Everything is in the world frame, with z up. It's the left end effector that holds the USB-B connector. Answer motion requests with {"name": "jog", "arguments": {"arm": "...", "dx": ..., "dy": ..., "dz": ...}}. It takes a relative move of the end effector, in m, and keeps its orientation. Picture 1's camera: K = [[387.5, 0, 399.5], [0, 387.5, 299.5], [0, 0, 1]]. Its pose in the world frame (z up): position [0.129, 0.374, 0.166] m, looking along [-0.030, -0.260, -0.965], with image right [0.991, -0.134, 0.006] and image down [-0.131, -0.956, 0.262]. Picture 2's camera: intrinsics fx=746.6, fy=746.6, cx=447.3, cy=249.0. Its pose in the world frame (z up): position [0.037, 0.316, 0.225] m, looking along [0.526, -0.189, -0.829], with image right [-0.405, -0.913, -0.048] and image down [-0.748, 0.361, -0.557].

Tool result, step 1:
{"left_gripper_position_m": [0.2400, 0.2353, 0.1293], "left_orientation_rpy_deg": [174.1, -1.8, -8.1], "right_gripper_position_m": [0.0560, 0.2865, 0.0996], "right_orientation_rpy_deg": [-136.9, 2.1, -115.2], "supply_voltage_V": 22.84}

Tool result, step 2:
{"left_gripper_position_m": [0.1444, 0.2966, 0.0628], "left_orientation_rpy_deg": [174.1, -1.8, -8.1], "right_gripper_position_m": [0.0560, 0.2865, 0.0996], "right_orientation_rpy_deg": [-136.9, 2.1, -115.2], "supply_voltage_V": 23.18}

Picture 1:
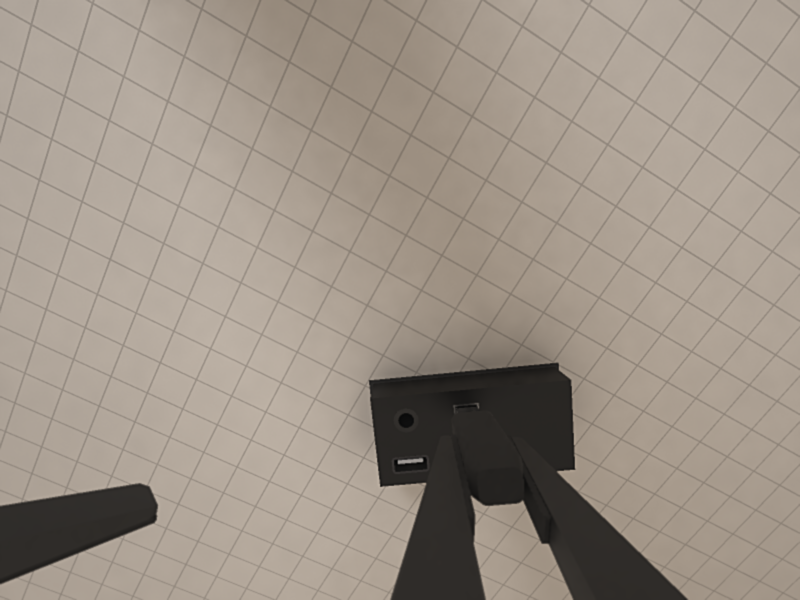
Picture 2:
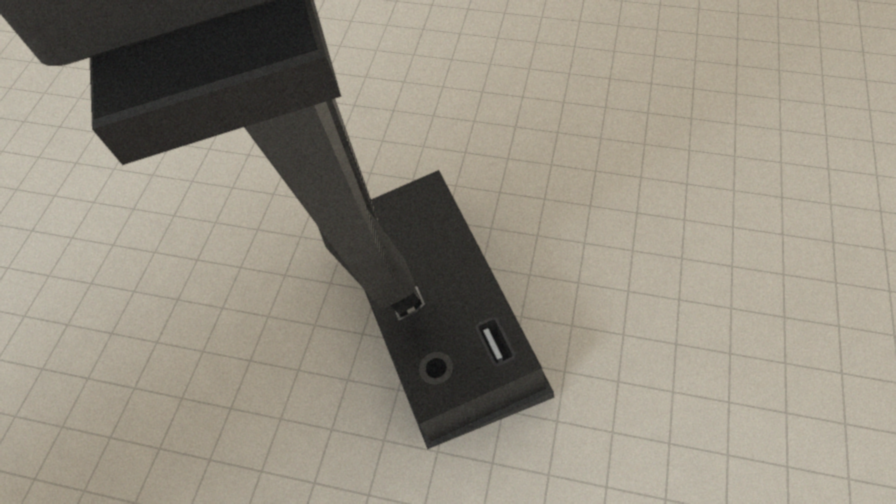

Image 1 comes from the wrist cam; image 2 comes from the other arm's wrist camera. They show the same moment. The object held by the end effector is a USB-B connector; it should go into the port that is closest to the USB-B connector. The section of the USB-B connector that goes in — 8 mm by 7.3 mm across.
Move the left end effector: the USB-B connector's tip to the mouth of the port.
{"name": "jog", "arguments": {"arm": "left", "dx": 0.0000, "dy": -0.0003, "dz": -0.0020}}
